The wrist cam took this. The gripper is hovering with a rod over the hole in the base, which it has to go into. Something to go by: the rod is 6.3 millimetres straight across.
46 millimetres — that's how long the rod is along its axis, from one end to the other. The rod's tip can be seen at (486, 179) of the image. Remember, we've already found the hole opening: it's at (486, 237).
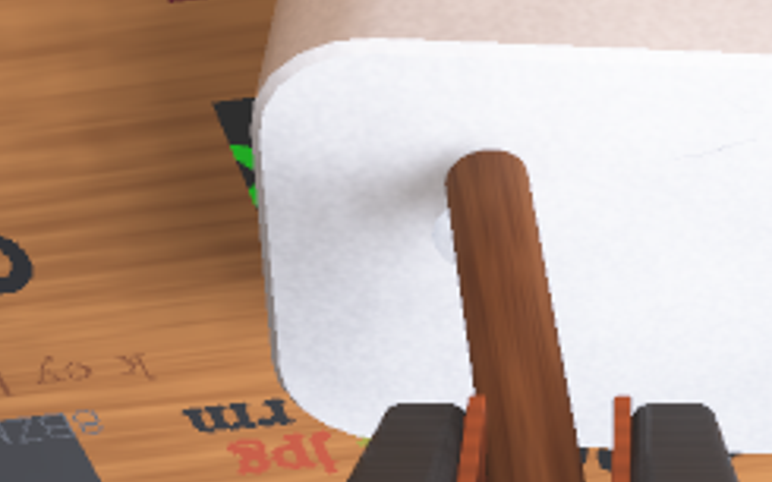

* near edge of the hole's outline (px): (490, 199)
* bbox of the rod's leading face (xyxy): [445, 149, 527, 209]
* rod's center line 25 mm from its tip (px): (530, 446)

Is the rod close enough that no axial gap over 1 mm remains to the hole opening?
yes
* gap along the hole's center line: 0.7 mm
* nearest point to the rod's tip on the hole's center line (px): (486, 244)
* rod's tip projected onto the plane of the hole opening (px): (487, 173)

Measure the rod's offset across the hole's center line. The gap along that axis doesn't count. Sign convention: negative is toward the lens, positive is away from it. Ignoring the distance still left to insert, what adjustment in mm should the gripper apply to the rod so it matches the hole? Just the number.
7.0

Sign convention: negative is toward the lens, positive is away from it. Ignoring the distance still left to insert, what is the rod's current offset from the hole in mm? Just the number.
-7.0

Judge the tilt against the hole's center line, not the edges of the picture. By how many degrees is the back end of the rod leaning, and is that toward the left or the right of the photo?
10.2°, toward the right.

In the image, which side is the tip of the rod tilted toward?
Left
